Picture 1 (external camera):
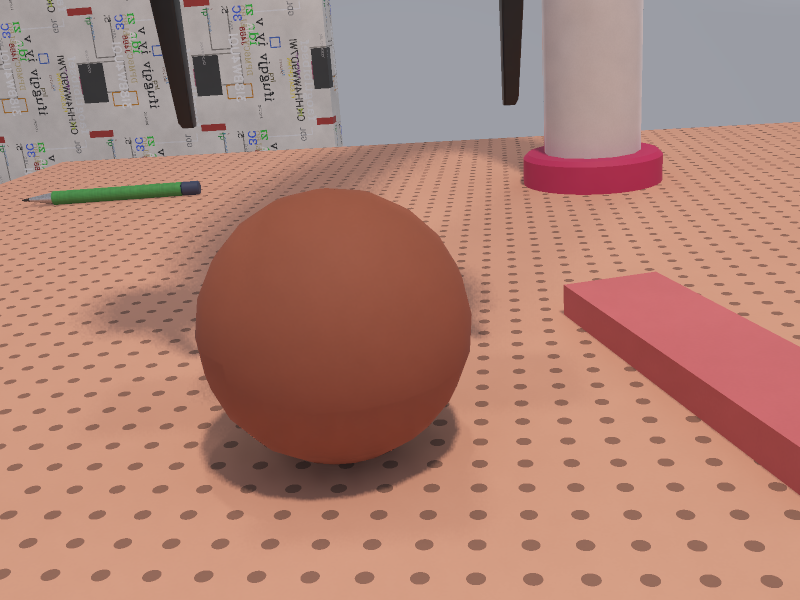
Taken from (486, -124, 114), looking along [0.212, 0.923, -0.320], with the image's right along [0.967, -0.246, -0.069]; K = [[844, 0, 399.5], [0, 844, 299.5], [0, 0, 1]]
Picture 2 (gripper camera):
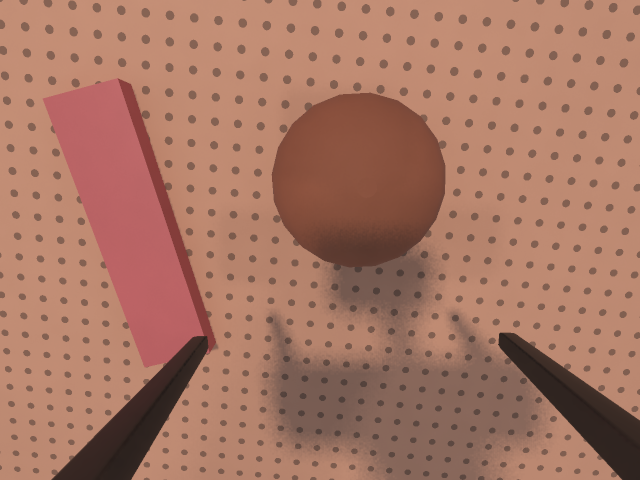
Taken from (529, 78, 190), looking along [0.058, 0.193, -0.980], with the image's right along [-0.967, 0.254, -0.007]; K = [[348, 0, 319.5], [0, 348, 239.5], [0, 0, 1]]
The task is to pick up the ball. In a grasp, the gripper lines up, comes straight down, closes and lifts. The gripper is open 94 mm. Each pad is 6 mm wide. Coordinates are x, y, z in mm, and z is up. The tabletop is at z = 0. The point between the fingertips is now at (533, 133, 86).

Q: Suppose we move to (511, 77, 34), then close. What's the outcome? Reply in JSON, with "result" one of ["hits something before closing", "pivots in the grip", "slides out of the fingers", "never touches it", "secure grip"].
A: {"result": "secure grip"}

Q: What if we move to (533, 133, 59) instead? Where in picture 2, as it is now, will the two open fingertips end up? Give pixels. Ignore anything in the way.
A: (229, 309) and (465, 306)

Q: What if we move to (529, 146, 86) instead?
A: (233, 375) and (518, 372)

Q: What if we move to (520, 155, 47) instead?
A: (278, 336) and (491, 334)

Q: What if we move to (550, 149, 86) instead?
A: (174, 397) and (454, 394)

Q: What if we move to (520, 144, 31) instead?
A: (277, 299) and (472, 297)

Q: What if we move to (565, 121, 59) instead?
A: (143, 302) and (380, 299)

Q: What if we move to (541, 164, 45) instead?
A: (241, 363) and (446, 361)

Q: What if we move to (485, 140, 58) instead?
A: (350, 295) and (588, 292)
